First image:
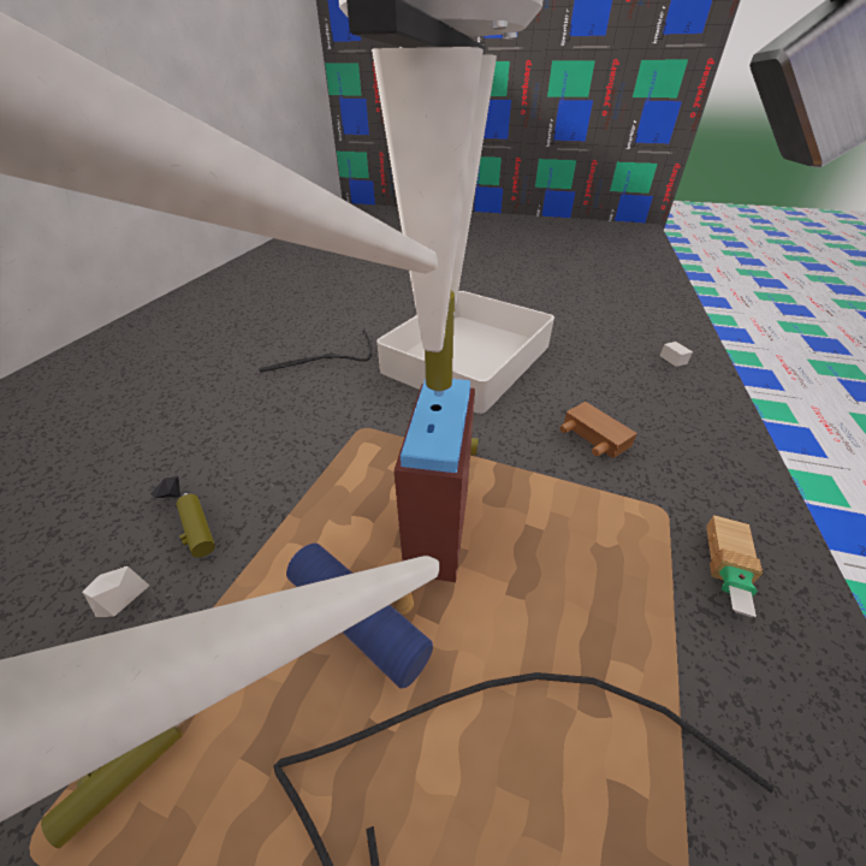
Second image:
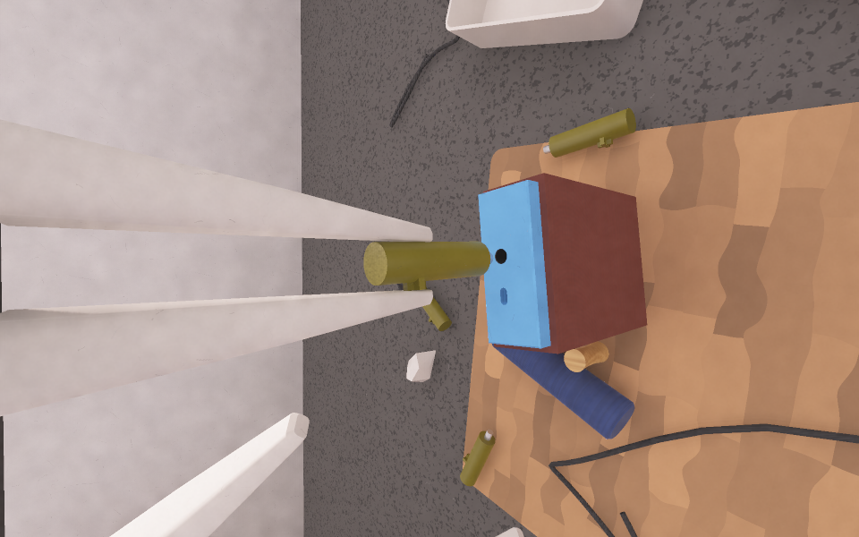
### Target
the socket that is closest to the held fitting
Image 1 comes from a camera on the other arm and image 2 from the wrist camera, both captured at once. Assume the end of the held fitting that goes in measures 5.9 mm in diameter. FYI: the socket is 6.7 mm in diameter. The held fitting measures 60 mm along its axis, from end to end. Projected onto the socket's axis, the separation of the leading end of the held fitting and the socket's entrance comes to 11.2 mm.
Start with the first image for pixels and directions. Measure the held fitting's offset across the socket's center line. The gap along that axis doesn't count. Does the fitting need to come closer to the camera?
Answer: No.

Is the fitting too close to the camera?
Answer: Yes.
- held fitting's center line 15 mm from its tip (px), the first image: [438, 372]
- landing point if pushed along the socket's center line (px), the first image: [438, 409]
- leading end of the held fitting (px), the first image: [438, 393]
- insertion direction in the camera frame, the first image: [0.00, 0.77, 0.64]
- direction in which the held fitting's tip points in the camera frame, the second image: [0.76, -0.05, 0.65]
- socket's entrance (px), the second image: [500, 256]

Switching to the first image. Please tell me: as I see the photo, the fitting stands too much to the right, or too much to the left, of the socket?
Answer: Too much to the right
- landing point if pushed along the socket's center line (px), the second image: [504, 258]
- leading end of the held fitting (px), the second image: [488, 258]
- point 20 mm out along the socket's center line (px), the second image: [471, 256]
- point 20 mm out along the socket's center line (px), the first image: [436, 379]

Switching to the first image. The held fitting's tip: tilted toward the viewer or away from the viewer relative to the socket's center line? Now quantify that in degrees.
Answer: 2° away
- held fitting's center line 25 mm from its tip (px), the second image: [448, 260]
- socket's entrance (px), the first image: [436, 407]

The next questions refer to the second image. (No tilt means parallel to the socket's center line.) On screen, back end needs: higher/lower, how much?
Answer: Higher, 2°

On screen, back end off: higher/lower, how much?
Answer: Lower, 2°
